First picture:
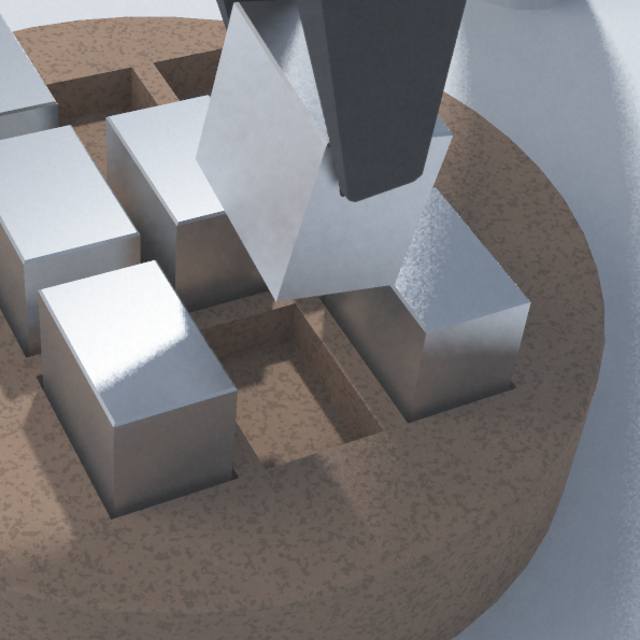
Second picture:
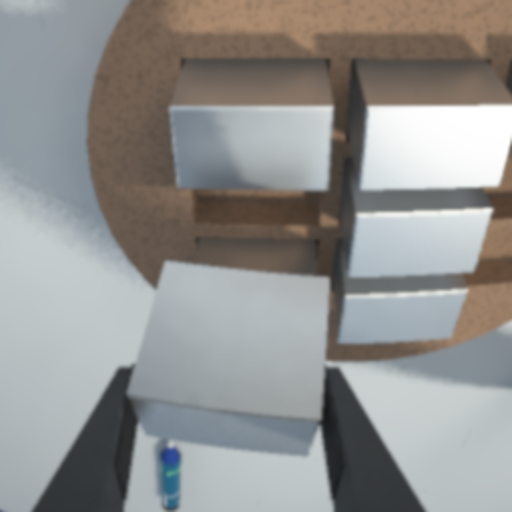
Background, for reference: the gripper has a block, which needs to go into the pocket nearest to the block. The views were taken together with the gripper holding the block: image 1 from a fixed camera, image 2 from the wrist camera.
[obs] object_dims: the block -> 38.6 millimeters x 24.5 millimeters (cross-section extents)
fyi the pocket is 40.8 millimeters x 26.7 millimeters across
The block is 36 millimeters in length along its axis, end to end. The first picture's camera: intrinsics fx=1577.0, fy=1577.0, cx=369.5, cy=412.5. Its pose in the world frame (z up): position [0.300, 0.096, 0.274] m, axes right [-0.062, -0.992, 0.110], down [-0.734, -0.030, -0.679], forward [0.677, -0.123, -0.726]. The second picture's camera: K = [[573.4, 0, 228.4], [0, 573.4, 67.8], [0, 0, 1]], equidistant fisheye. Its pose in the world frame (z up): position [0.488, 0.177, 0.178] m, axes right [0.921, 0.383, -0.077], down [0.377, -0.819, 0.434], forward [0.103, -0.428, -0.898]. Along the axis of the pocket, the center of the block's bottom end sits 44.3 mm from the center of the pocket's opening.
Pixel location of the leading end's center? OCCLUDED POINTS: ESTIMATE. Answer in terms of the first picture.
[292, 222]

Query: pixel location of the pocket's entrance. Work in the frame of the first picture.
[281, 382]

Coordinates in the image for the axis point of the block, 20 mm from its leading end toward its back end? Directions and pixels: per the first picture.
[319, 140]

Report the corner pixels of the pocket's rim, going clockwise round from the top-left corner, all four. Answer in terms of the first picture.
[182, 335], [295, 303], [383, 431], [265, 469]

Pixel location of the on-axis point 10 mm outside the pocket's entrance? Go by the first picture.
[284, 348]

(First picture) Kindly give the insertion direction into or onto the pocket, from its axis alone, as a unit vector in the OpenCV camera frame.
[-0.11, 0.68, 0.73]

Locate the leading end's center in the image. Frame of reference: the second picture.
[246, 297]

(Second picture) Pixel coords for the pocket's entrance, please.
[256, 193]

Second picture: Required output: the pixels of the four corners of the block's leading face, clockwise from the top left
[168, 260], [327, 277], [317, 327], [176, 312]

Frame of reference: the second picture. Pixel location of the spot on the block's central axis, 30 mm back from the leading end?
[228, 405]

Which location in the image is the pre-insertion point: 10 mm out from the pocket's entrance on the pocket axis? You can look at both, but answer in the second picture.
[255, 213]

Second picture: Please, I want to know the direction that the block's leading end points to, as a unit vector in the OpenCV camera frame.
[0.15, -0.55, 0.82]

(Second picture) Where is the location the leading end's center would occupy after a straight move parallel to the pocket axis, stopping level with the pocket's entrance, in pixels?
[254, 189]

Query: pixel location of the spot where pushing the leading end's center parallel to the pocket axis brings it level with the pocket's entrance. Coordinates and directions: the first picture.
[276, 386]

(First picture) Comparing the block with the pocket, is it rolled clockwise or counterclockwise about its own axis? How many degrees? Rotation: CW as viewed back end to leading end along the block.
clockwise, 2 degrees

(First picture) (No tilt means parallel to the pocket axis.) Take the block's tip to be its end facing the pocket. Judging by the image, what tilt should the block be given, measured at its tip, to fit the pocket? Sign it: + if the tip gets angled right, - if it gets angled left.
9°

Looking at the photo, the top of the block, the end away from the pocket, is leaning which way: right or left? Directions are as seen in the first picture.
right

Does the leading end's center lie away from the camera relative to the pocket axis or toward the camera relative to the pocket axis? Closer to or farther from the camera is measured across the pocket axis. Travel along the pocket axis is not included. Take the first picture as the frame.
toward

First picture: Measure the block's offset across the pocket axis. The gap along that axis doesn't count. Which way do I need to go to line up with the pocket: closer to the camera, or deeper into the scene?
Deeper into the scene.
